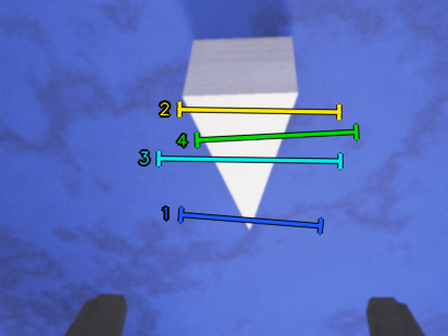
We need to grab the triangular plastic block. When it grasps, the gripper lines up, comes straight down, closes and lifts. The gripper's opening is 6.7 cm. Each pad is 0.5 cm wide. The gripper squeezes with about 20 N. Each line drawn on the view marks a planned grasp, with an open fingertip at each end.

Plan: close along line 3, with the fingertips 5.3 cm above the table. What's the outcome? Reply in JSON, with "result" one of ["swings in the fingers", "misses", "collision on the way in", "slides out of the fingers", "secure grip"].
{"result": "misses"}
